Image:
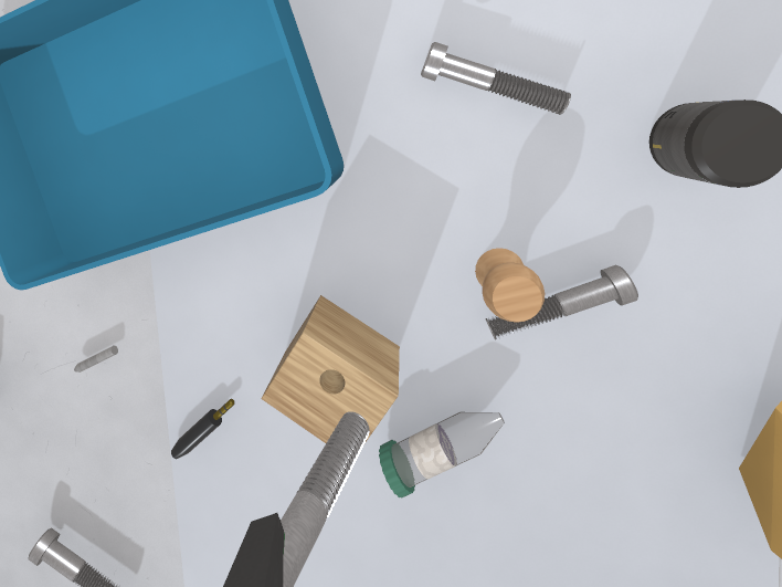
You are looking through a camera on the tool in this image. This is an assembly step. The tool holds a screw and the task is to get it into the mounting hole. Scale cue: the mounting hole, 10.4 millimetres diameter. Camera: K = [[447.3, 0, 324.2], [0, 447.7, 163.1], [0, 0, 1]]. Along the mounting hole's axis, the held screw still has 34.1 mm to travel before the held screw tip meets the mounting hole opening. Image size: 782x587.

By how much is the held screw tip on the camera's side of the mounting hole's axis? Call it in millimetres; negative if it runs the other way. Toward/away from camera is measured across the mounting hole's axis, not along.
10.0
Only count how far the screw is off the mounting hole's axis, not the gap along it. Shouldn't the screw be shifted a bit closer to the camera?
No
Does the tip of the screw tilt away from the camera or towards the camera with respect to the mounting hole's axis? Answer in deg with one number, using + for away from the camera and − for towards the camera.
-9
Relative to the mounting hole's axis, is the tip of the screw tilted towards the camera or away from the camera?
Towards
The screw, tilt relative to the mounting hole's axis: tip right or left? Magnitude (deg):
Right, 15 deg
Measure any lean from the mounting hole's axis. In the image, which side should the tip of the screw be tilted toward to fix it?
Left
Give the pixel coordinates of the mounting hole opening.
[332, 381]
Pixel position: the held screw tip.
[355, 424]
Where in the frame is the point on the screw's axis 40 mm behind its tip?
[293, 538]
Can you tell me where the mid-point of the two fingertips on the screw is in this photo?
[281, 567]
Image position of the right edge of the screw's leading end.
[369, 432]
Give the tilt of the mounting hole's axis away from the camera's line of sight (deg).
33 deg
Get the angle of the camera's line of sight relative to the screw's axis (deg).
46 deg
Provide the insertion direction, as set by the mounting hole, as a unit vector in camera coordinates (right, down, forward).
[0.18, -0.10, 0.98]
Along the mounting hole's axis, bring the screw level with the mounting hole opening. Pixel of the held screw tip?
[365, 367]
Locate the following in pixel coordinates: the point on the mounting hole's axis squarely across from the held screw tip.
[315, 441]
